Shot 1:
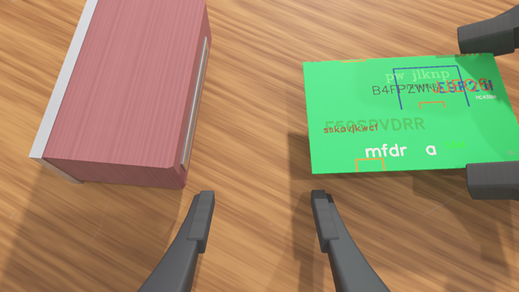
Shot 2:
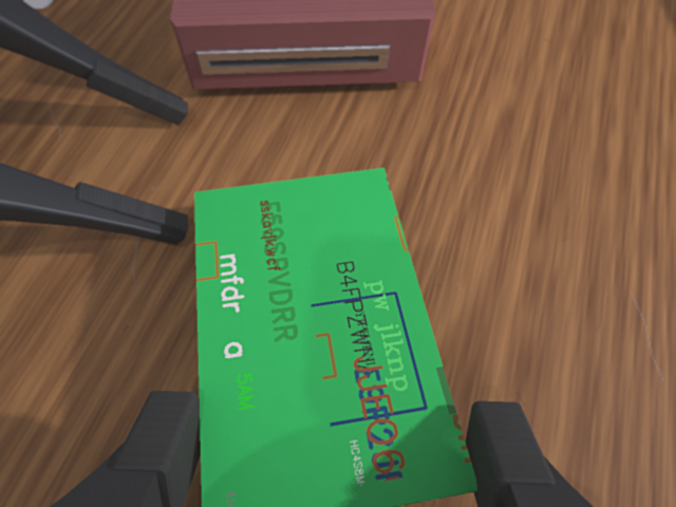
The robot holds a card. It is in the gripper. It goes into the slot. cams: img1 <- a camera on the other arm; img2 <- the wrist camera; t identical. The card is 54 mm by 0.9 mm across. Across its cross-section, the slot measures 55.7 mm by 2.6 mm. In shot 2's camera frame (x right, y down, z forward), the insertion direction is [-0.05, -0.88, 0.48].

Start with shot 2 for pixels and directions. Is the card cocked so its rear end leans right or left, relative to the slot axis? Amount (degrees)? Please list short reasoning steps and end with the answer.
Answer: Tip at (290, 180)
50 mm back along its center line: (317, 343)
If it were straight, that would be at (293, 351)
The difference has a component of 23.5 px right
At about 4.29 px/mm, that's 23.5 / 4.29 = 5.5 mm
Its rear end leans asin(5.5 / 50) = 6° that way, so its tip points left
So: 6° right
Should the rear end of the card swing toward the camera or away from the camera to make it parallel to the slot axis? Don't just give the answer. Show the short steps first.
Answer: If it were straight, the card would be seen about 53° from end-on
It's seen about 49° from end-on
Its rear end leans 53 - 49 = 4° toward the camera, so its tip points away from the camera
So: away
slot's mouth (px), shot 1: (197, 100)
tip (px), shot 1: (306, 114)
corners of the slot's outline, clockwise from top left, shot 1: (206, 46), (207, 50), (187, 161), (185, 159)
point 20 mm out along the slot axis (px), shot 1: (243, 104)
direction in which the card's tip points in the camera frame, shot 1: [-1.00, 0.04, 0.04]
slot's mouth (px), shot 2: (294, 61)
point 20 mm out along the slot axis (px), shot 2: (295, 106)
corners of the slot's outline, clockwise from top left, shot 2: (208, 60), (379, 55), (378, 61), (209, 67)
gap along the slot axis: 47.8 mm
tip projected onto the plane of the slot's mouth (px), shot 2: (289, 63)
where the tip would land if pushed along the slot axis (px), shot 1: (197, 105)
